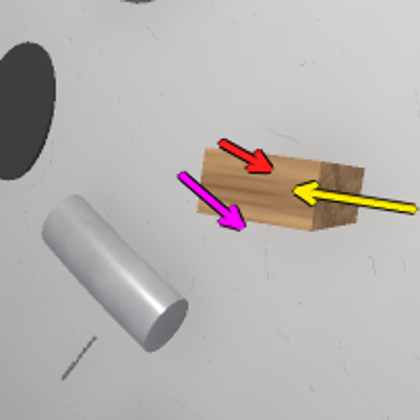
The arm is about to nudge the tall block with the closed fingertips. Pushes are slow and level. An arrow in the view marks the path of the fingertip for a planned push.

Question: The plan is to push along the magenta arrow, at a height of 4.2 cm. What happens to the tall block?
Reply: It slides, and turns counterclockwise by about 25° (seen from above).
